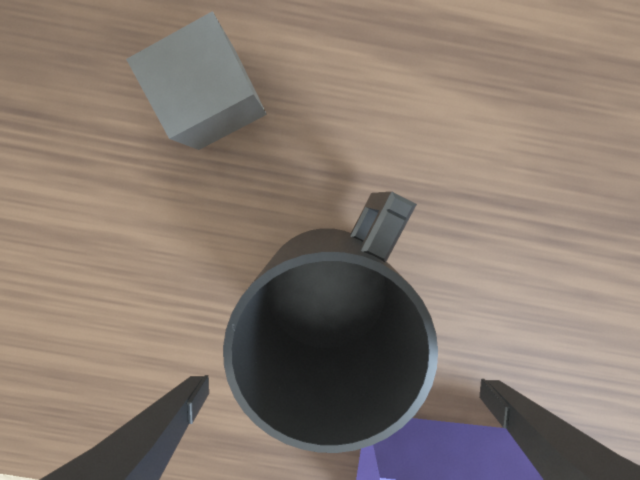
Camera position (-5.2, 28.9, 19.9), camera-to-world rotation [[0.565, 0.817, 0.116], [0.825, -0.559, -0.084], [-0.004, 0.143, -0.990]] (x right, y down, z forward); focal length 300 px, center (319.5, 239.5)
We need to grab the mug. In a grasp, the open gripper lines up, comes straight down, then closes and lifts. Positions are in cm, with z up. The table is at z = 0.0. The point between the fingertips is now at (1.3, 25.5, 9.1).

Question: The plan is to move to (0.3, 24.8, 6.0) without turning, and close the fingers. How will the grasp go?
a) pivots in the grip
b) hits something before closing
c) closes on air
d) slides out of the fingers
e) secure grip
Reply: e

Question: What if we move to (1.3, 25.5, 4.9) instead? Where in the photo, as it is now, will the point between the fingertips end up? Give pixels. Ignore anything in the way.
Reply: (338, 335)

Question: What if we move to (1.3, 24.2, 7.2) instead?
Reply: (317, 374)
